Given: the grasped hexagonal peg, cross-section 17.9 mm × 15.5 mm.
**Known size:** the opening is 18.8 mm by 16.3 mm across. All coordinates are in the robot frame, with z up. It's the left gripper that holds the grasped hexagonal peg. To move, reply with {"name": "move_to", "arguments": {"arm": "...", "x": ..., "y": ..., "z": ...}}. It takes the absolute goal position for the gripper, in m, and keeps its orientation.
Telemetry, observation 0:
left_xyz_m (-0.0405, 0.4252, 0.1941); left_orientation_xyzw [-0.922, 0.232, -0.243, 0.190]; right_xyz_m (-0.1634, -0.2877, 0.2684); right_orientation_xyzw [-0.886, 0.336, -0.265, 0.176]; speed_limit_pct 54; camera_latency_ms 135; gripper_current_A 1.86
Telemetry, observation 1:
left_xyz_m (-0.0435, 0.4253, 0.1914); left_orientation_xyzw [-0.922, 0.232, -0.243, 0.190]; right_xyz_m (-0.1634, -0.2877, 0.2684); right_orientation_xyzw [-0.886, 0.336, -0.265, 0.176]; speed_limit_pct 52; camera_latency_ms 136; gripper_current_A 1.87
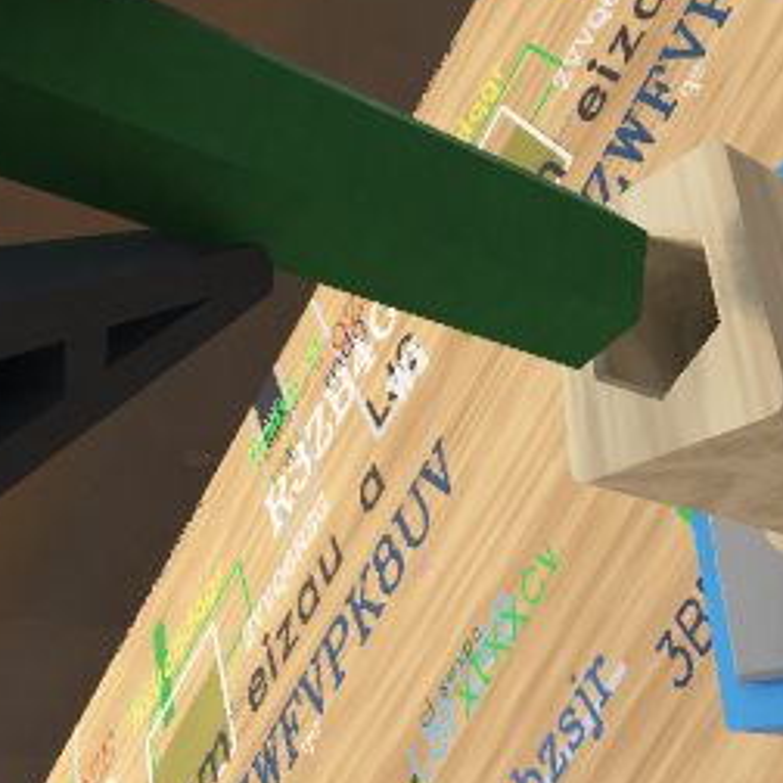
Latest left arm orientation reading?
[-0.922, 0.232, -0.243, 0.190]
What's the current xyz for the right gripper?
(-0.1634, -0.2877, 0.2684)
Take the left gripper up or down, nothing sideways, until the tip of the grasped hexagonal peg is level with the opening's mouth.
{"name": "move_to", "arguments": {"arm": "left", "x": -0.0435, "y": 0.4253, "z": 0.1833}}
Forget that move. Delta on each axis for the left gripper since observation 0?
(-0.0030, 0.0001, -0.0027)
